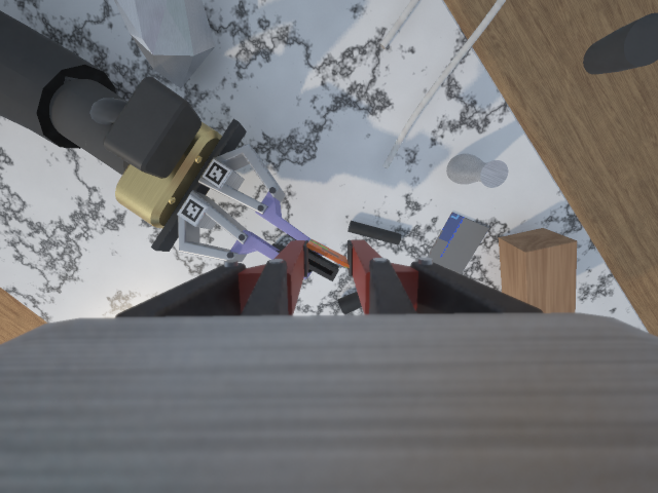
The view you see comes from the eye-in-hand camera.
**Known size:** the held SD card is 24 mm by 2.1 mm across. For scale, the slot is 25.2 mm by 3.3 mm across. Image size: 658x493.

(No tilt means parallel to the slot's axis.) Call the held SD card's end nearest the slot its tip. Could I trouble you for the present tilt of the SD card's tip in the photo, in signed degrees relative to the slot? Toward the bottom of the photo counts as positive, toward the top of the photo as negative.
-2°
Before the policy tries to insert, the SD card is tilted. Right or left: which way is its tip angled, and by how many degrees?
Right, 6 degrees
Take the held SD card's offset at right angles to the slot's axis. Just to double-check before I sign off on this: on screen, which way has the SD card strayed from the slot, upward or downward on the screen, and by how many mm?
Upward, 12 mm
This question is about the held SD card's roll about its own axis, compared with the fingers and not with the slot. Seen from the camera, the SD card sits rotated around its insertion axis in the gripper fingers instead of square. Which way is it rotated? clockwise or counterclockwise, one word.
clockwise
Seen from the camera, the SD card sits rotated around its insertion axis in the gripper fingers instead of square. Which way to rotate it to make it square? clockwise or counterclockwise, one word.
counterclockwise
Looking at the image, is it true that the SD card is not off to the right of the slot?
No
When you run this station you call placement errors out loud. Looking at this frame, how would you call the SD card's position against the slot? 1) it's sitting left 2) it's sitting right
2
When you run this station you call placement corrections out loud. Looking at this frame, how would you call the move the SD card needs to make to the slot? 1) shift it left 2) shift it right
1
